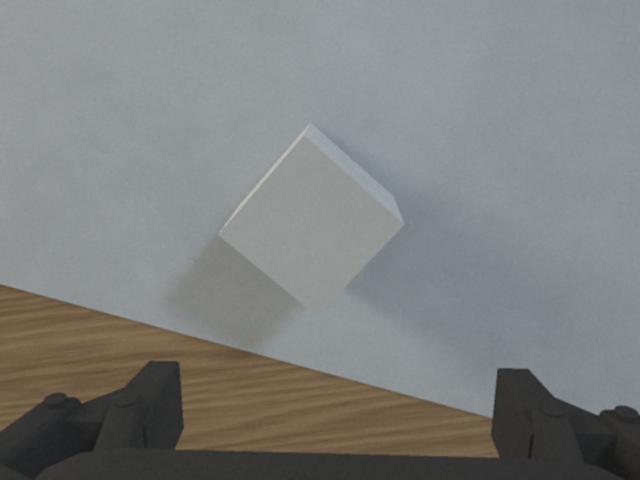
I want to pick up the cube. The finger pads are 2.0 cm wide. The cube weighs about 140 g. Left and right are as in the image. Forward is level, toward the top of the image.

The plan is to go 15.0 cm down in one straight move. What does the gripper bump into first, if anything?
The cube
